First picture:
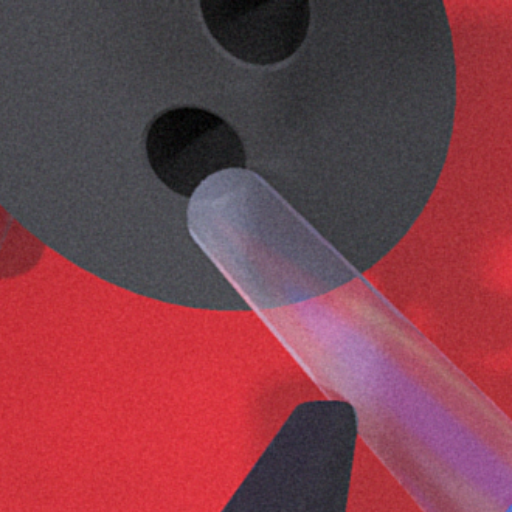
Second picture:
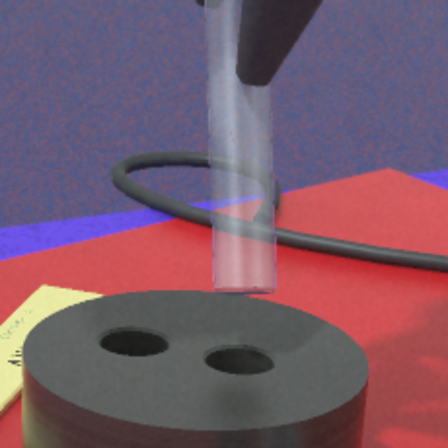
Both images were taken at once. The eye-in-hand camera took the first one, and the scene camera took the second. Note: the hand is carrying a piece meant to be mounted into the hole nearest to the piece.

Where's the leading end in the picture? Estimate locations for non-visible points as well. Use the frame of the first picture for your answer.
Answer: (229, 210)
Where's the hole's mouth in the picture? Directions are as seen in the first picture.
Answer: (196, 158)
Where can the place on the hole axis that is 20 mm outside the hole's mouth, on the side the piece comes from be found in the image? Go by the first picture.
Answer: (189, 221)
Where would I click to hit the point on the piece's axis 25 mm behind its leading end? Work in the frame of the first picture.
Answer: (309, 296)
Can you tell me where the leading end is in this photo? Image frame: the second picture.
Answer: (245, 293)
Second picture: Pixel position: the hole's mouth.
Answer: (239, 359)
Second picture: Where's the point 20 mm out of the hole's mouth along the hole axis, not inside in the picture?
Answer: (245, 276)
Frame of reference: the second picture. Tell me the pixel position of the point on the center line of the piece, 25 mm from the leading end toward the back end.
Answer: (241, 180)
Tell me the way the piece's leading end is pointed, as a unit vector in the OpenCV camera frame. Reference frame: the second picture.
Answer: [0.03, 1.00, 0.05]
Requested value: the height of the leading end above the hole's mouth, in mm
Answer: 13.8
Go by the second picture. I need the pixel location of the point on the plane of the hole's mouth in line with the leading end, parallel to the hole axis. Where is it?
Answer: (242, 349)
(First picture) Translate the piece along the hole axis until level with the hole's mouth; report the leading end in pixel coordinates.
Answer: (231, 168)
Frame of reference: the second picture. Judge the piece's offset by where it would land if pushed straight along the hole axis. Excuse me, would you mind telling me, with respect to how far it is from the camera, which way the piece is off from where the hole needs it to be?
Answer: Too far from the camera
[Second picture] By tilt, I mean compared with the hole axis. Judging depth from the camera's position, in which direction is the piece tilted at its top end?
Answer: Away from the camera's position
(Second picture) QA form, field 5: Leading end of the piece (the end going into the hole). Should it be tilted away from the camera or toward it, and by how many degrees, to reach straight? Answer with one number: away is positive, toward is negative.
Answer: 25°
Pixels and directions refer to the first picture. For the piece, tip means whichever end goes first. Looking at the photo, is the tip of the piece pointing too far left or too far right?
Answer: It's pointing too far left.
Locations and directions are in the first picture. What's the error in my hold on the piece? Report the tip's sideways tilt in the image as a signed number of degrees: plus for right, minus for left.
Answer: -25°
